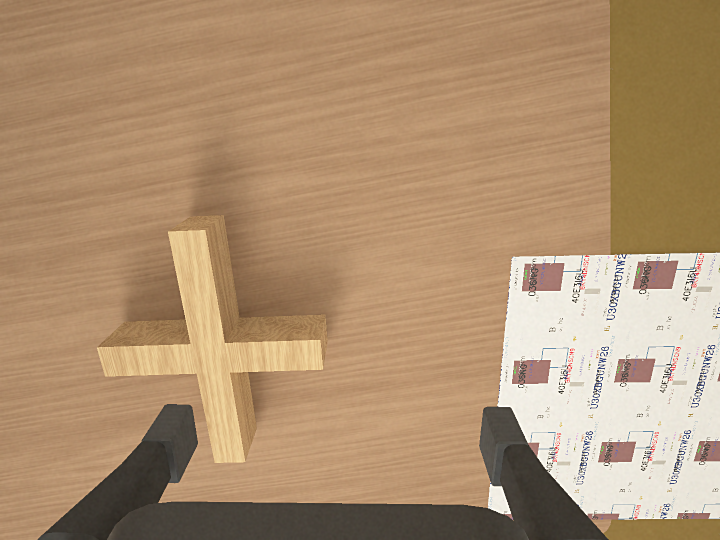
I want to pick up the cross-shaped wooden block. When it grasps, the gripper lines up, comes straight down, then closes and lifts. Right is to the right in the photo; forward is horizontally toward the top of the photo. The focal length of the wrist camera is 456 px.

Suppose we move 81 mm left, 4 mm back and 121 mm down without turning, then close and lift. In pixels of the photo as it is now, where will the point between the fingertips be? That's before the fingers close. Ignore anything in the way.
[215, 292]

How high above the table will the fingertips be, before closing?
8 mm

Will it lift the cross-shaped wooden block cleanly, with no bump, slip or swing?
Yes

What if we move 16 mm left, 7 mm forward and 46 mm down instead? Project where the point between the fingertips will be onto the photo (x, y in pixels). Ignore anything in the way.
[305, 341]

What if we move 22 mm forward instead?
[336, 370]

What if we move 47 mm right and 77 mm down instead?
[440, 323]
